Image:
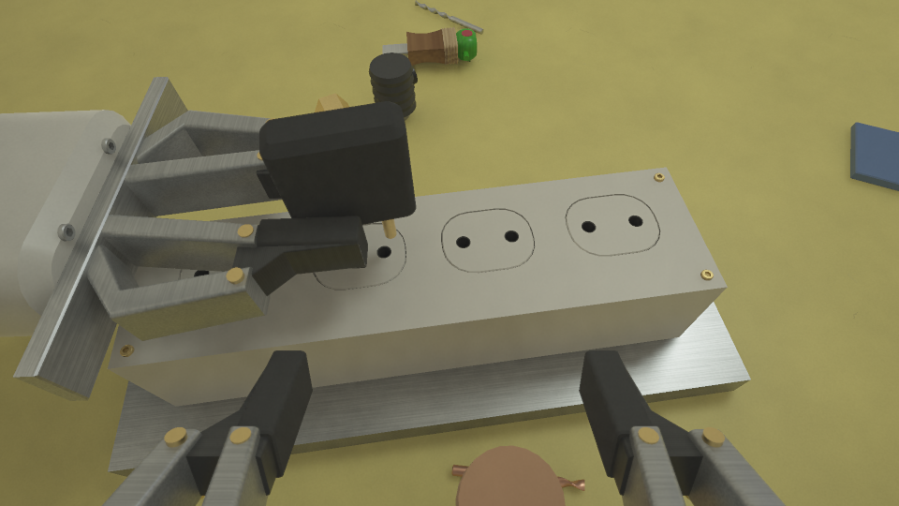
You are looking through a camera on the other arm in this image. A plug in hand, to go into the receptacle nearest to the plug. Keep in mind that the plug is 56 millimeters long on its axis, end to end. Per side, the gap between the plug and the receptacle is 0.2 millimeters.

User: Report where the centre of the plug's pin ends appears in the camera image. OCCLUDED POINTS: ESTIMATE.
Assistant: (365, 239)
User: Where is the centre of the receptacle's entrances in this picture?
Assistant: (359, 255)
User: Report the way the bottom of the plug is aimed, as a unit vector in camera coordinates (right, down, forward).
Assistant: [0.02, 0.54, 0.84]
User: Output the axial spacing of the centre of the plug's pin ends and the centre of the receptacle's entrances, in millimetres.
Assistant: 9.7 mm
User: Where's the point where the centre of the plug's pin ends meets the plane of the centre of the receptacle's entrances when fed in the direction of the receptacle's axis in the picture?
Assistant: (369, 253)
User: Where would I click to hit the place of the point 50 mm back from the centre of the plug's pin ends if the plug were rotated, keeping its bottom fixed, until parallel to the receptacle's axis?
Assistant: (335, 138)
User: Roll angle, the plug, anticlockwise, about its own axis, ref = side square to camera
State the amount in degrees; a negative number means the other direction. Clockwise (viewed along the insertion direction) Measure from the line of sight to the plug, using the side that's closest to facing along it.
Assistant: -7
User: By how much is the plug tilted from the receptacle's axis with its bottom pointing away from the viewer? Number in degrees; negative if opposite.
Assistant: 0
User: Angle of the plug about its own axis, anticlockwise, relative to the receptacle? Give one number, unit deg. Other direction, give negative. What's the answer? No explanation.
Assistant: 4
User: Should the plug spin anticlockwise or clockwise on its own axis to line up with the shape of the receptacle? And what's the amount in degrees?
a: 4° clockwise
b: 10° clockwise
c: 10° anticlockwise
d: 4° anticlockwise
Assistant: a
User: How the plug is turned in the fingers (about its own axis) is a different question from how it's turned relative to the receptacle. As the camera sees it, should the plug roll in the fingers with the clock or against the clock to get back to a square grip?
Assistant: with the clock
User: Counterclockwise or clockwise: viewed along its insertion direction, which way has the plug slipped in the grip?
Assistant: It has slipped counterclockwise in the grip.
